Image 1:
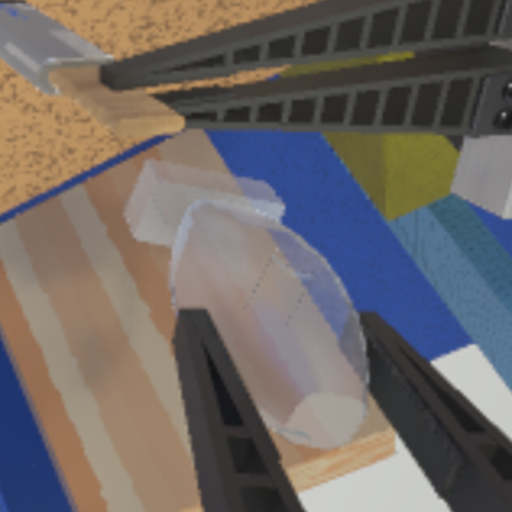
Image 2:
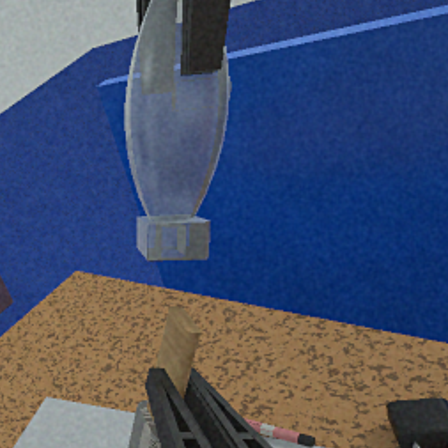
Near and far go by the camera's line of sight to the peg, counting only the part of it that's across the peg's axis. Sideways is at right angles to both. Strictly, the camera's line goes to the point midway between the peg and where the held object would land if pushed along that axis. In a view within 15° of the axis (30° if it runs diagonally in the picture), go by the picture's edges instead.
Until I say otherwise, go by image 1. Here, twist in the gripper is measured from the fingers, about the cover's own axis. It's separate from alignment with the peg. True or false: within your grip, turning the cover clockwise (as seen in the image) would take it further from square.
True
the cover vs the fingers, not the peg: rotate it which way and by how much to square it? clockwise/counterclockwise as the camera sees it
counterclockwise, 11.5°
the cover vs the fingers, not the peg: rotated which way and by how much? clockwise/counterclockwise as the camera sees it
clockwise, 11.5°
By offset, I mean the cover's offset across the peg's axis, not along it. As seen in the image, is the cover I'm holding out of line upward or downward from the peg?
downward
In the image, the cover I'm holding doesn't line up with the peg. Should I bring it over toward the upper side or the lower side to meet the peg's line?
upper
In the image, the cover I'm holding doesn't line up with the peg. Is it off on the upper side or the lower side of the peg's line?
lower
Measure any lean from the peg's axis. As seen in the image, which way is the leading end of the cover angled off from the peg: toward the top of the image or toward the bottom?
top
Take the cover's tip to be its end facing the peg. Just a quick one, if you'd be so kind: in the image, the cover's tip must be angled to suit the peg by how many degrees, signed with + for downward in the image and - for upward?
+12.0°
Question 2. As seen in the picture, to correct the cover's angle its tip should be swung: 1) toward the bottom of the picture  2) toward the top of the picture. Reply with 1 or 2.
1
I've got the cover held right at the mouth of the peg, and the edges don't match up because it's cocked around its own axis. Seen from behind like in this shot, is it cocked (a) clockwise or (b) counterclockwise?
a
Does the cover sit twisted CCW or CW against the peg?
It sits twisted 11.5° CW.
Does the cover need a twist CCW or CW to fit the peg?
It needs an 11.5° twist CCW.
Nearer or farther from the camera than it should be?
farther
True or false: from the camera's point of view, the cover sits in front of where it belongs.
False
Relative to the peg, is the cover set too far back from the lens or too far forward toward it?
Too far back from the lens, 5 mm.
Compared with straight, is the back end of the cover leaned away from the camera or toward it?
Toward the camera
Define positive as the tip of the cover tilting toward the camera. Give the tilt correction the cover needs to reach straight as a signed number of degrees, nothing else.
8.2
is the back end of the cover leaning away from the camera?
no
